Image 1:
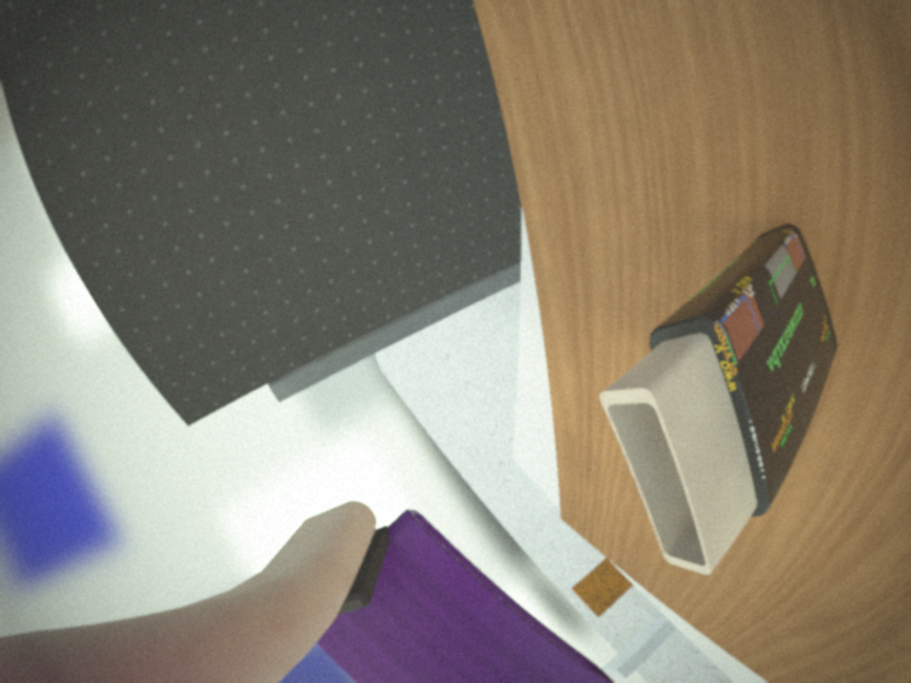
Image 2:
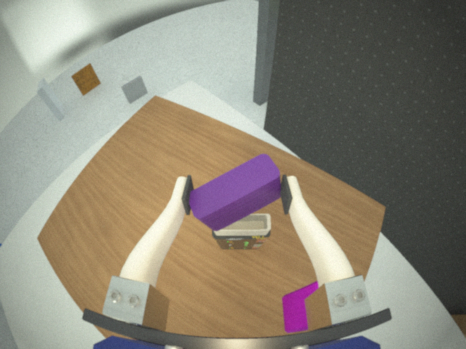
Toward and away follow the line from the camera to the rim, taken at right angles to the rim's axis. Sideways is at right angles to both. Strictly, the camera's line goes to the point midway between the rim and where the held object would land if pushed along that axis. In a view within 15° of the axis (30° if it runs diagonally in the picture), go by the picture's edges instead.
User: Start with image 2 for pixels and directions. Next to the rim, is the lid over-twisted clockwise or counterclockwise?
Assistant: counterclockwise

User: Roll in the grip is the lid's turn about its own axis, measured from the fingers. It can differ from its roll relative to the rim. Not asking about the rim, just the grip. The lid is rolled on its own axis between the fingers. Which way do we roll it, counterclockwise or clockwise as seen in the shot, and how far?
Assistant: Clockwise, 24.3°

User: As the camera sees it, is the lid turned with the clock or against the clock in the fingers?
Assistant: against

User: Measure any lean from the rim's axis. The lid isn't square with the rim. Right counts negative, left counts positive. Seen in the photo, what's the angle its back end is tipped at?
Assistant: 13.8°

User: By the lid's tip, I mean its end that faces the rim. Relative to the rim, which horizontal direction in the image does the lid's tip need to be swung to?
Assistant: Left

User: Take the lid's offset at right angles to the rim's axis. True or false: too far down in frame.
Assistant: False

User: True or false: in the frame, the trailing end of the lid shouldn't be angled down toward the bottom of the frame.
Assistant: False
